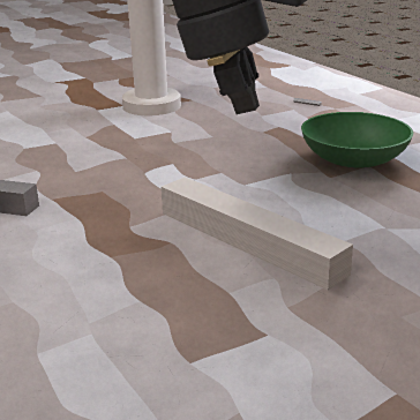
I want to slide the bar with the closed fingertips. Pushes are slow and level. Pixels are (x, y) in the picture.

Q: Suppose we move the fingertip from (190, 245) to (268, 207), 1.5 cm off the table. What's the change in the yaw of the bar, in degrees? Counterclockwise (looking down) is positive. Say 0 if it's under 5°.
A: -36
